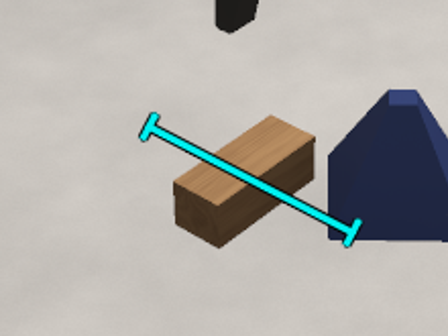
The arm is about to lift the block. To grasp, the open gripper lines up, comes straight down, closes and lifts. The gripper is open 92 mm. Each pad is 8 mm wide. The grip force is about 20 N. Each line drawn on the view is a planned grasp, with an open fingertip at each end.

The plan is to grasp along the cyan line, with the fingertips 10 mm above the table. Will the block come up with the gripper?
Yes.
